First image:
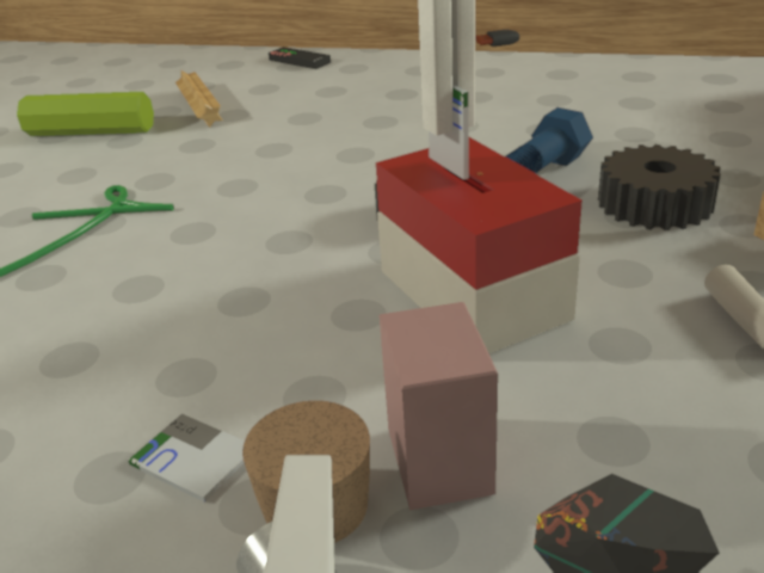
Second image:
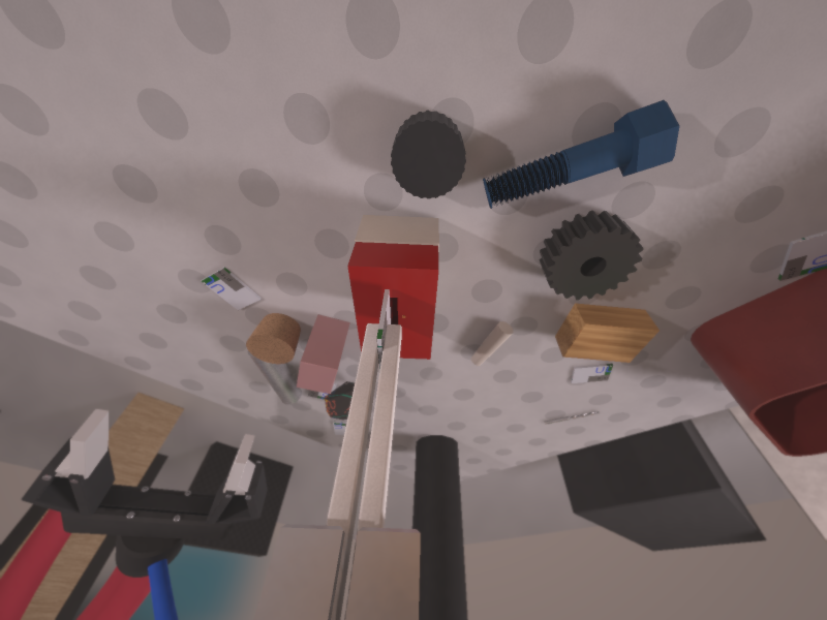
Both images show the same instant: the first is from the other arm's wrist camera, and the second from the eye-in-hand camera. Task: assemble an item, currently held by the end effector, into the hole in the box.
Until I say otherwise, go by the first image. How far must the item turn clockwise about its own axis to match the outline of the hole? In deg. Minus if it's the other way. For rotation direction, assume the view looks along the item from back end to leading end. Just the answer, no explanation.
0
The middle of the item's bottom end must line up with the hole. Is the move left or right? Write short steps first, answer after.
Leading end at (448, 167), hole at (467, 178)
Gap along the axis ≈ 1.7 mm
Pushed straight in, it lands at (448, 171)
Its miss has a component of 18.7 px left
Scale that way ≈ 2.74 px/mm
Offset = 18.7 / 2.74 = 6.8 mm
Answer: right
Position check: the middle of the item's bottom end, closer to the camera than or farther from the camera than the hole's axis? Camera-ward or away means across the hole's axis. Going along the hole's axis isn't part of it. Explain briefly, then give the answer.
The first image: leading end at (448, 167), hole at (467, 178)
The second image: leading end at (388, 306), hole at (393, 316)
Let g be the gap along the axis, d the offset away from the first image's camera, and s the offset to the right in the first image
s ≈ -6.8 mm
In the first image it looks 3.9 mm out along the axis: 0.9 g + 0.43 d + 0.01 s = 3.9
In the second image it looks -4.5 mm out along the axis: 0.72 g - 0.63 d + 0.31 s = -4.5
Solving: g = 1.7 mm, d = 5.7 mm
Answer: farther
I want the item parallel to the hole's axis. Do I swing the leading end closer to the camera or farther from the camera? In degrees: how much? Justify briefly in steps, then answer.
Leading end at (448, 167)
10 mm back along its center line: (448, 142)
If it were straight, that would be at (448, 142)
The difference has a component of 0.0 px closer to the camera
At about 1.08 px/mm, that's 0.0 / 1.08 = 0.0 mm
Its back end leans asin(0.0 / 10) = 0° that way
Answer: 0 deg
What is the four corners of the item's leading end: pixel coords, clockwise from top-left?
(429, 157), (434, 156), (468, 178), (463, 179)
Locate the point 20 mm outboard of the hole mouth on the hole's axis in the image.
(467, 125)
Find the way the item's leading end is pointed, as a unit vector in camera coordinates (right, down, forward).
[0.06, 0.84, 0.54]
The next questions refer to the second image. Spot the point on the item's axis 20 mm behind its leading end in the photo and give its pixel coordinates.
(383, 335)
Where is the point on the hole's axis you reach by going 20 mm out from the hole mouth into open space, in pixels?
(390, 344)
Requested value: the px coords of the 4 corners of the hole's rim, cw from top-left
(389, 298), (397, 298), (398, 332), (390, 332)
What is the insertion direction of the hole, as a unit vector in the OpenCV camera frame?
[0.03, -0.69, 0.72]
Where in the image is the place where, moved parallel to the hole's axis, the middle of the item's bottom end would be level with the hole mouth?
(388, 304)
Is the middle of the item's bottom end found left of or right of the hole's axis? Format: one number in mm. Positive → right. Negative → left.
-3.8
